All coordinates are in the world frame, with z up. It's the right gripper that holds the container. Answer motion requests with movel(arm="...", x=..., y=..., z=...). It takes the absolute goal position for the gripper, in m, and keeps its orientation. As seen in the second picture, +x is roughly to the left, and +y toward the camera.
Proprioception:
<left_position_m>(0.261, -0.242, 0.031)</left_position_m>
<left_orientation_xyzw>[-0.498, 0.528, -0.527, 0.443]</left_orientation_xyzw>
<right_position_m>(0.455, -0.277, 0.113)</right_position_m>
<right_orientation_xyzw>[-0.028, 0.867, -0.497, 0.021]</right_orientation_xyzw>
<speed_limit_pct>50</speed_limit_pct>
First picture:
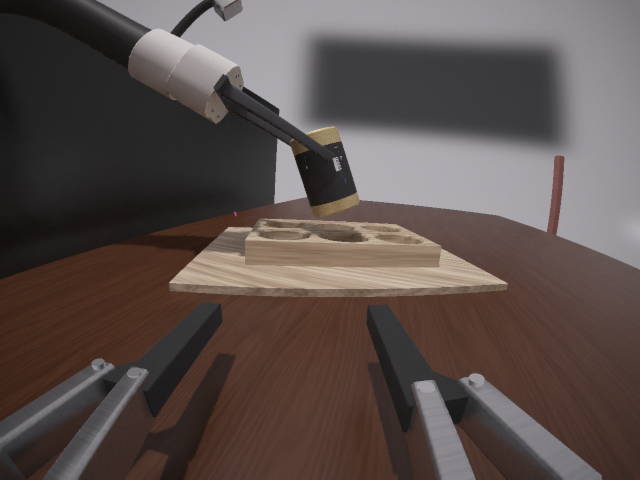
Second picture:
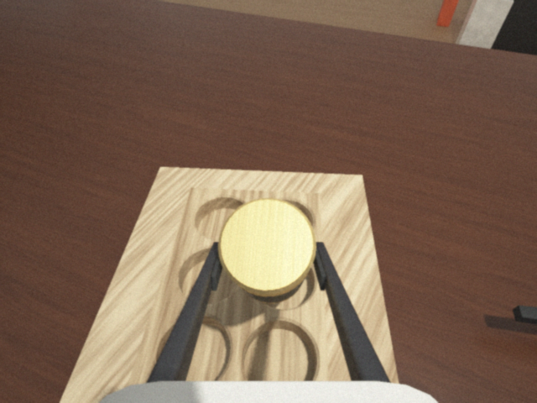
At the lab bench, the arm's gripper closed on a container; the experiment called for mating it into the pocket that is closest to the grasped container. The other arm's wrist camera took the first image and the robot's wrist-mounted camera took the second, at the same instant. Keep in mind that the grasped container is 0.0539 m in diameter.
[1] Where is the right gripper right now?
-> (0.455, -0.277, 0.113)
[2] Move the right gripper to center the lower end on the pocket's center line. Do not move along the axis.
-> movel(arm="right", x=0.445, y=-0.285, z=0.113)
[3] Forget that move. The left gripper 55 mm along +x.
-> movel(arm="left", x=0.316, y=-0.242, z=0.031)
